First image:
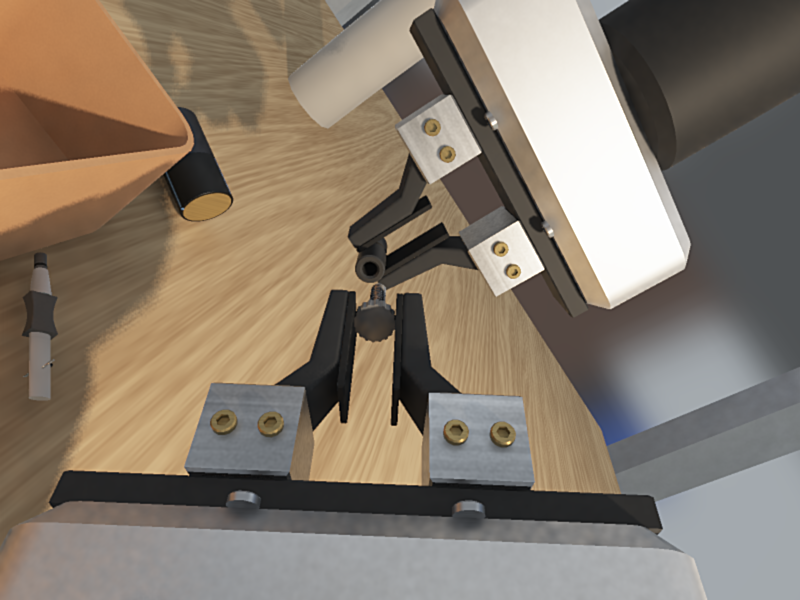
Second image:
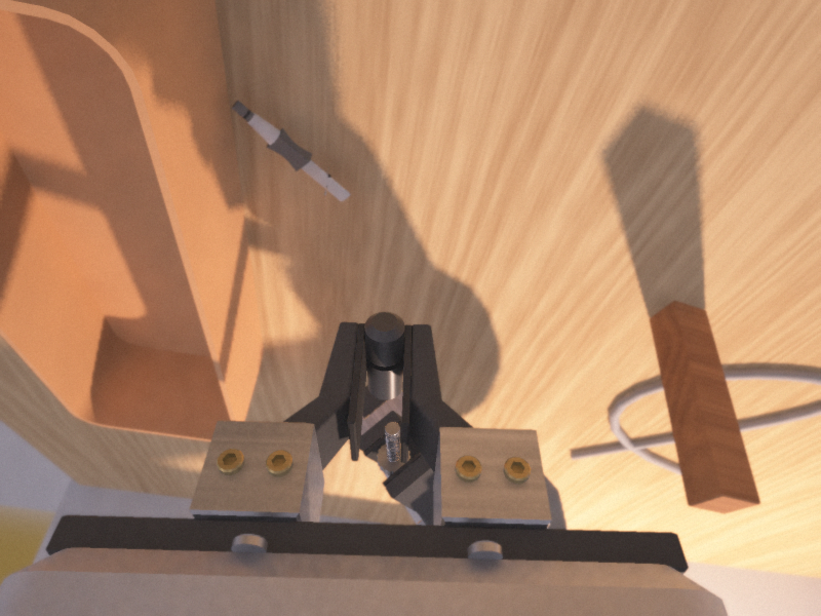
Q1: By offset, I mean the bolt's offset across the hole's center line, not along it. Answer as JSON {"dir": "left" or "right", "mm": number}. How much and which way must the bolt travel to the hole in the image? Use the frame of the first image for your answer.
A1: {"dir": "left", "mm": 3}

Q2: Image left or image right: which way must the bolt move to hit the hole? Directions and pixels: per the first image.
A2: Image left

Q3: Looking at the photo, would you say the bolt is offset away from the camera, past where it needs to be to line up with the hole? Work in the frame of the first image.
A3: No

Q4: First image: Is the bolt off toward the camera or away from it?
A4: toward

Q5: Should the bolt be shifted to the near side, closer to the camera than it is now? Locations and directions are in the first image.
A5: No
